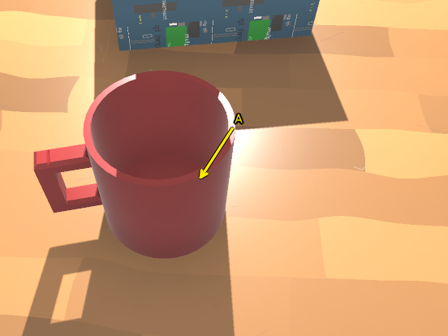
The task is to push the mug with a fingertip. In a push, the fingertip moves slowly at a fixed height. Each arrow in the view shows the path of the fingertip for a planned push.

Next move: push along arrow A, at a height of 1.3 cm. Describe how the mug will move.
It slides, and turns clockwise by about 20° (seen from above).
